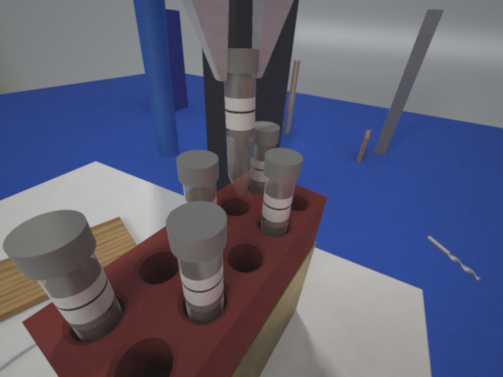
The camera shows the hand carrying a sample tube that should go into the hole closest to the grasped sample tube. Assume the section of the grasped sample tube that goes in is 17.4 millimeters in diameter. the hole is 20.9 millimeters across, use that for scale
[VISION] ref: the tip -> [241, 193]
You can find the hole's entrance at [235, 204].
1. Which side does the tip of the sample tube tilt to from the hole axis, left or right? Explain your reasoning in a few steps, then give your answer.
Tip at [241, 193]
50 mm back along its center line: [240, 125]
If it were straight, that would be at [243, 126]
The difference has a component of 3.4 px left
At about 1.65 px/mm, that's 3.4 / 1.65 = 2.1 mm
Its tail end leans asin(2.1 / 50) = 2° that way, so its tip points right
So: Right
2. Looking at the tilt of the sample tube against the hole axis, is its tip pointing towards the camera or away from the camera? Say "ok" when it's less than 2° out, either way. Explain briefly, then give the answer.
Tip at [241, 193]
50 mm back along its center line: [240, 125]
If it were straight, that would be at [243, 126]
The difference has a component of 1.5 px away from the camera
At about 0.58 px/mm, that's 1.5 / 0.58 = 2.6 mm
Its tail end leans asin(2.6 / 50) = 3° that way, so its tip points towards the camera
So: Towards
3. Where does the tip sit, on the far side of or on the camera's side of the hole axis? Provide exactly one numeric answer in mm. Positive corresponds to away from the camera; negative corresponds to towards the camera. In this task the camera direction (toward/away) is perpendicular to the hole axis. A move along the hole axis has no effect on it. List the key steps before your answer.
Tip at [241, 193], hole at [235, 204]
Gap along the axis ≈ 7.5 mm
Pushed straight in, it lands at [240, 202]
Its miss has a component of 2.7 px away from the camera
Scale that way ≈ 0.85 px/mm
Offset = 2.7 / 0.85 = 3.2 mm
So: 3.2
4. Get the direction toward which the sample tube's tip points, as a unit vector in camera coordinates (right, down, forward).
[-0.02, 0.85, 0.52]
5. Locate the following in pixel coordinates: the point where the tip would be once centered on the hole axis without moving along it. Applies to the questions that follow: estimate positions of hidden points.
[235, 196]
